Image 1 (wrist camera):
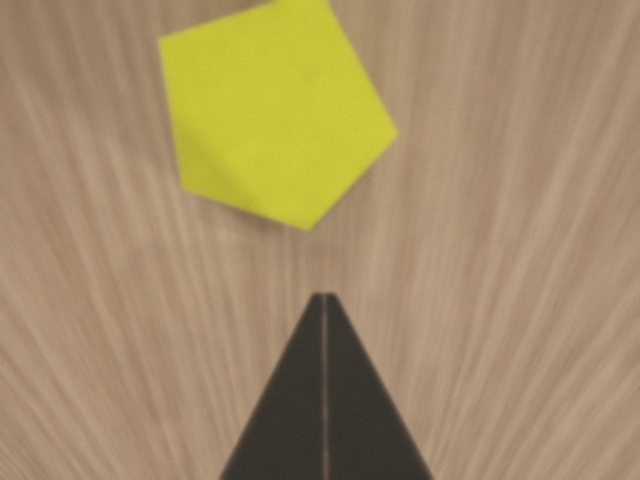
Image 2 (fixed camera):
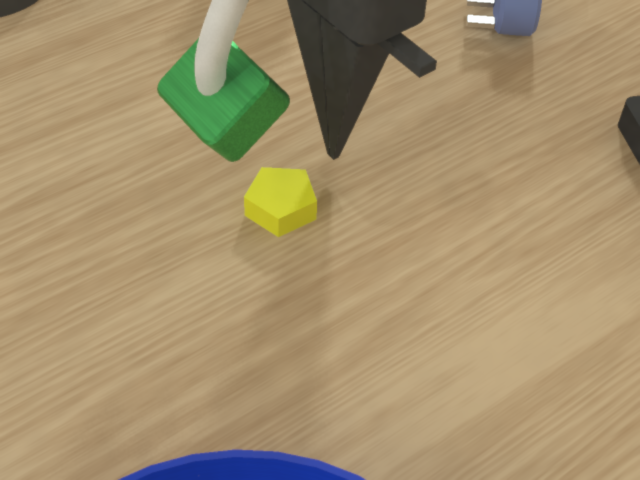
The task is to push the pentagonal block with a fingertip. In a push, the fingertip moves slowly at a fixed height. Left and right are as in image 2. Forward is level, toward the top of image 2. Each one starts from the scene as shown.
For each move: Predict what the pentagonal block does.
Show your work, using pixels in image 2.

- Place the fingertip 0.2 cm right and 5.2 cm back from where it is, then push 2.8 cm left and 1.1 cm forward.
Center of mass: (281, 199)
Path: (339, 229) to (285, 212)
Looking along the push, its line passes 1.0 cm left of the center of mass.
Pushing on the left turns it clockwise.
Answer: It slides, and turns clockwise by about 15° (seen from above).

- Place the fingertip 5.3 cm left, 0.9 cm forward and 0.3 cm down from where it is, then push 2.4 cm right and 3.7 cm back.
Center of mass: (281, 199)
Path: (236, 147) to (278, 196)
The line of the push goes through the center of mass.
That leaves almost no lever to turn it.
Answer: It slides along with almost no turn.
